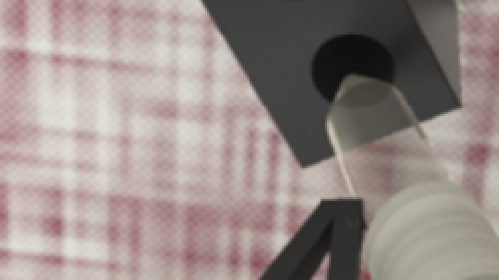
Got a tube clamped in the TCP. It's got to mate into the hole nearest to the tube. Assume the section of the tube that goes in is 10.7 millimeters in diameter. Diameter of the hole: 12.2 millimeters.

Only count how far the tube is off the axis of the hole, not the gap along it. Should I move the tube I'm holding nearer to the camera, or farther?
I should move it nearer.
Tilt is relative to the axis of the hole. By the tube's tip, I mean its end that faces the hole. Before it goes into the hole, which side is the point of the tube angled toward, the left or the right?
It's angled toward the left.
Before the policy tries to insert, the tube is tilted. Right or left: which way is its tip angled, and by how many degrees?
Left, 18 degrees
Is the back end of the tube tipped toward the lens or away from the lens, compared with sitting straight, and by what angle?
Toward the lens, 8°
